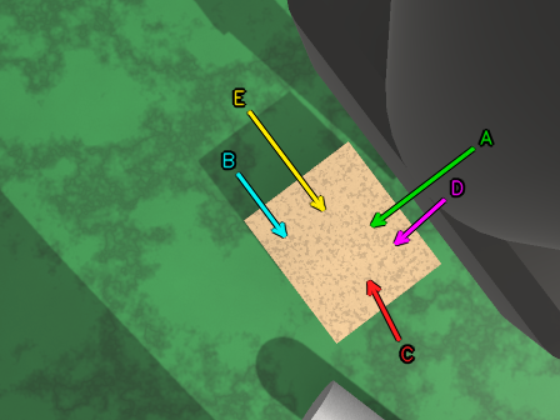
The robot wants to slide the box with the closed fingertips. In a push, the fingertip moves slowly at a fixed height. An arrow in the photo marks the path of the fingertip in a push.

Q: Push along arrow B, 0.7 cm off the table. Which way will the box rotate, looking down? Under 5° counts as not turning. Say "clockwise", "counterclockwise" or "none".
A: counterclockwise
